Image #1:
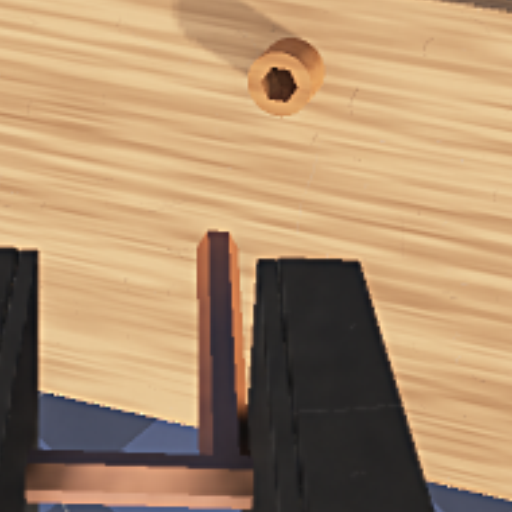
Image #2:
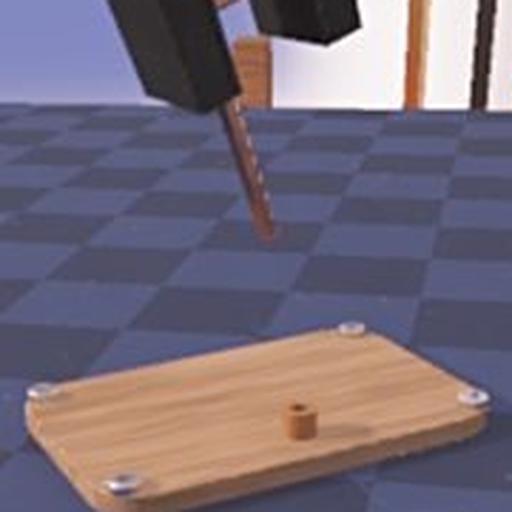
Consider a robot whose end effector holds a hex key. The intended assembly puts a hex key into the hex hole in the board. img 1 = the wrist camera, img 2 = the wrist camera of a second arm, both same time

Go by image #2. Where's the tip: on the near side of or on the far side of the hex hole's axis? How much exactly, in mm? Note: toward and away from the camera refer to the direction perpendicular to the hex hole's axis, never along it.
far side, 1 mm
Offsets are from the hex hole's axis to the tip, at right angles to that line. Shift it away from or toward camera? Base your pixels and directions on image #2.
Toward
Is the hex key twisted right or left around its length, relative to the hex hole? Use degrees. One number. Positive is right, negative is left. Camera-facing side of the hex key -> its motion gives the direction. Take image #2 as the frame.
+1
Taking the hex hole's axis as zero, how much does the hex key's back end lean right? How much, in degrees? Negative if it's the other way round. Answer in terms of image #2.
-17
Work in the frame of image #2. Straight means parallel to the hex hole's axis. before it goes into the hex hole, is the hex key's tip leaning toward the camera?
no
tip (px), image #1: [217, 246]
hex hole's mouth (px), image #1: [279, 84]
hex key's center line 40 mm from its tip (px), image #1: [225, 479]
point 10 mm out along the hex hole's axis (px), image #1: [251, 114]
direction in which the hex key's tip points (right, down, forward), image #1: [-0.02, -0.47, 0.88]
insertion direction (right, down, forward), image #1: [0.31, -0.44, 0.84]
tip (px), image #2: [268, 234]
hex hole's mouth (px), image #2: [299, 407]
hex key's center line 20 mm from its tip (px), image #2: [235, 130]
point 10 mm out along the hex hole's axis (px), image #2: [300, 360]
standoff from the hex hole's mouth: 34 mm
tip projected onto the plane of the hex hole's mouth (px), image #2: [269, 405]
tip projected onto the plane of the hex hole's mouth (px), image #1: [316, 126]
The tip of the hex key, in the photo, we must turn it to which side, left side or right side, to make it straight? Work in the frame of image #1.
right
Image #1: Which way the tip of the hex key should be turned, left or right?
It should be turned to the right.
